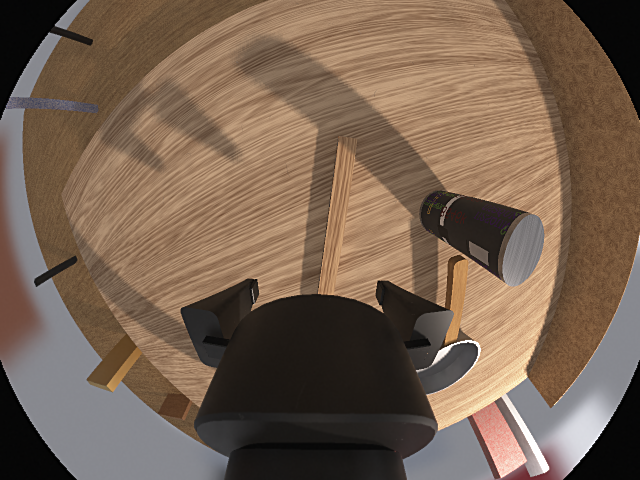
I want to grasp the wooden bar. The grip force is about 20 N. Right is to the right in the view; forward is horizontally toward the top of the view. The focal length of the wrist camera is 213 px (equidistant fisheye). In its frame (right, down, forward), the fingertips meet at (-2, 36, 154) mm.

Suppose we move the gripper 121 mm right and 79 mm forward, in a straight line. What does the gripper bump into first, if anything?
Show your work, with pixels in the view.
Path of the gripper's tip: (317, 288) to (474, 188)
Height above the table: 87 mm to 87 mm
After 63 mm, a finger hits the can at (505, 250).
Answer: The can

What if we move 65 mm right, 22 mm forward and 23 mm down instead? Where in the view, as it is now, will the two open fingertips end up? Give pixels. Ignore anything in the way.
(342, 249) and (439, 249)

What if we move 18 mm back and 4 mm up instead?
(260, 309) and (374, 310)

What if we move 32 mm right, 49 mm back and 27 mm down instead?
(304, 316) and (394, 314)

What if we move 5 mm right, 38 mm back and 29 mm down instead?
(275, 305) and (368, 306)
